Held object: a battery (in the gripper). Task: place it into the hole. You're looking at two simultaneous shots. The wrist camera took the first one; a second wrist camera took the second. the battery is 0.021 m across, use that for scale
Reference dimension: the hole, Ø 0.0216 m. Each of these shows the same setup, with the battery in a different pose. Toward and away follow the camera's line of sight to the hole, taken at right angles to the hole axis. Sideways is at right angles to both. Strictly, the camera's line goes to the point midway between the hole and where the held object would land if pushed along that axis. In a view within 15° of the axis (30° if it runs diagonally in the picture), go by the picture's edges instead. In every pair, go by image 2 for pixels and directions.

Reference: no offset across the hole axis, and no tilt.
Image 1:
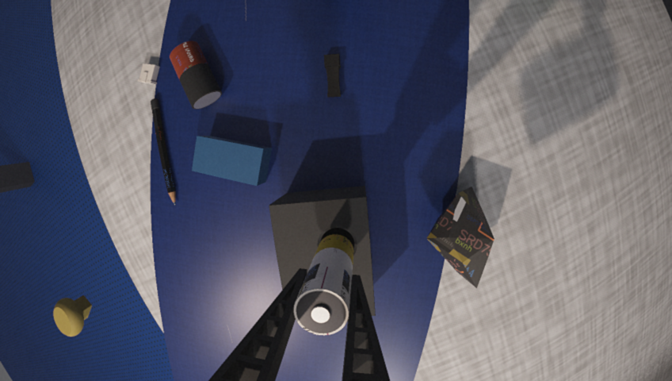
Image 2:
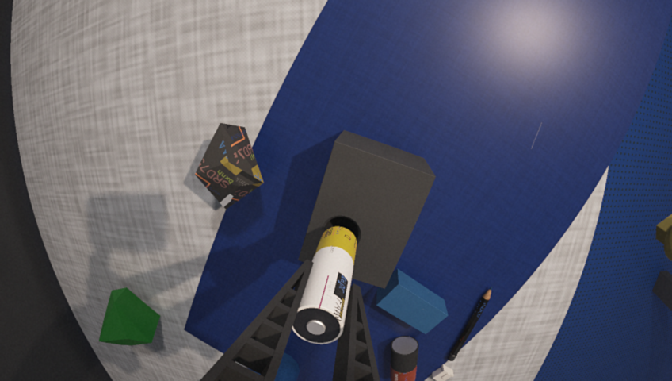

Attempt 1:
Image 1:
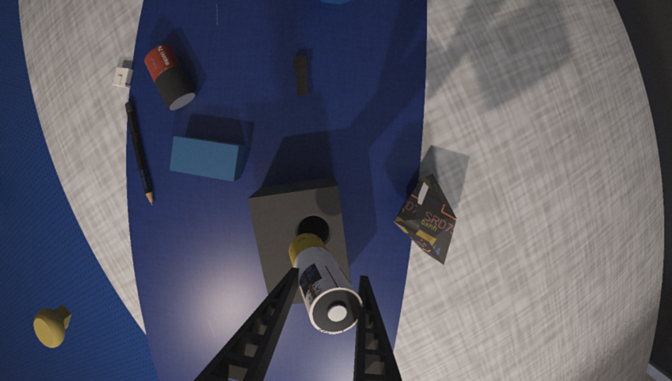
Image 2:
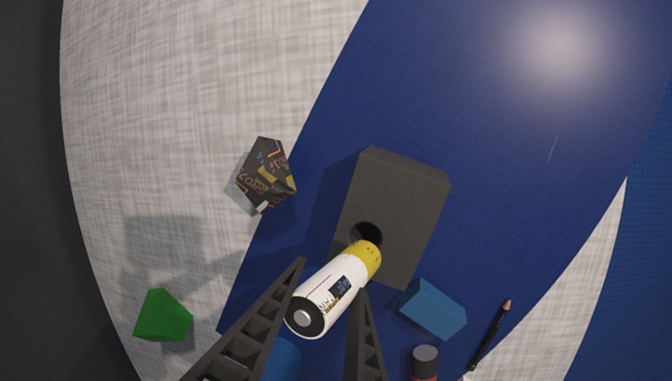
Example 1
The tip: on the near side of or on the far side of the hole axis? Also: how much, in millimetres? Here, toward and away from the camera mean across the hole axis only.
2 mm to the near side

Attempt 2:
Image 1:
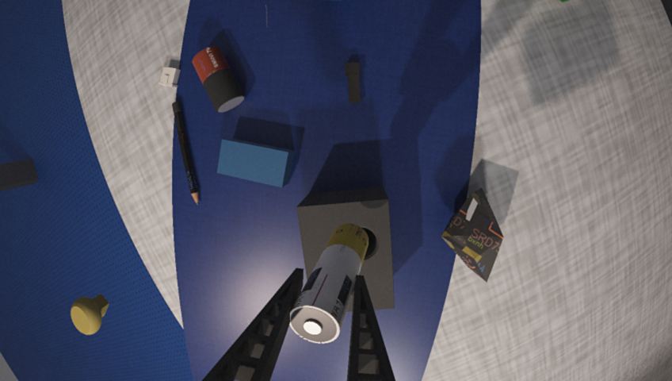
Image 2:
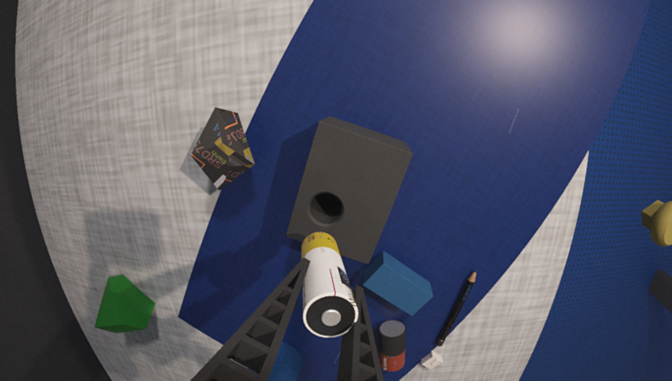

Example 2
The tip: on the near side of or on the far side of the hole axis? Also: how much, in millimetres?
13 mm to the far side

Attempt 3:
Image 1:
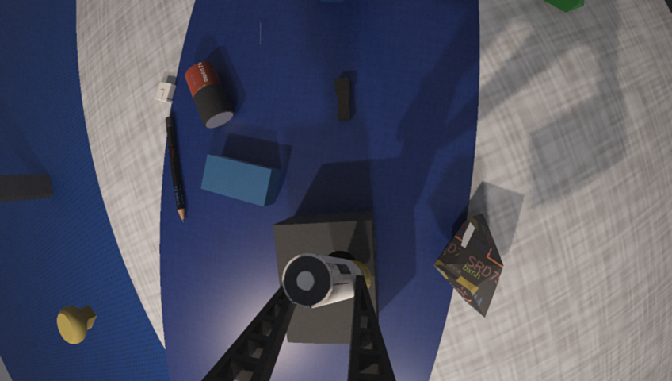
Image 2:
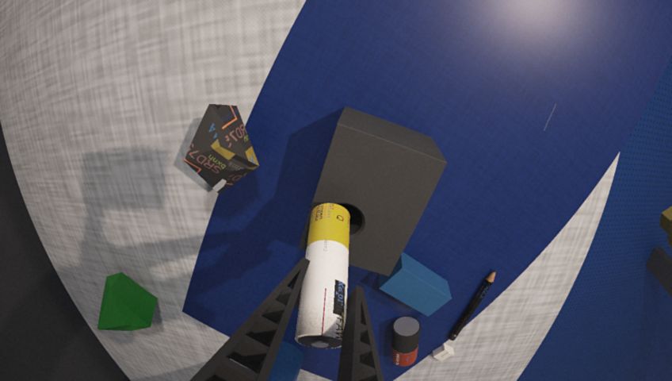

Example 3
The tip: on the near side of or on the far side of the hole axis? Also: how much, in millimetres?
6 mm to the near side
